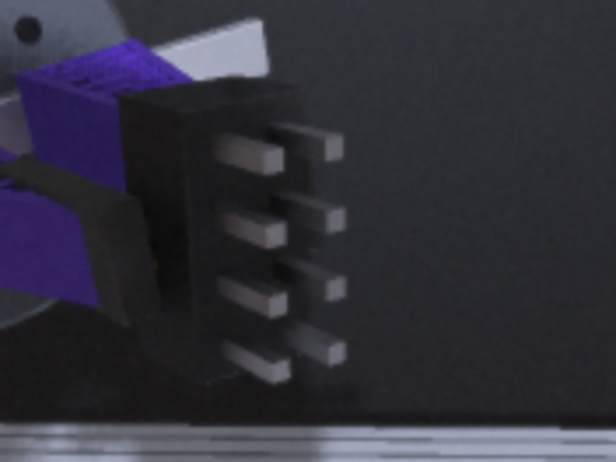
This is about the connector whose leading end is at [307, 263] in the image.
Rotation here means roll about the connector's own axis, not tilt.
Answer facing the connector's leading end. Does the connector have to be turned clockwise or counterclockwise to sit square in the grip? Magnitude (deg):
7° counterclockwise
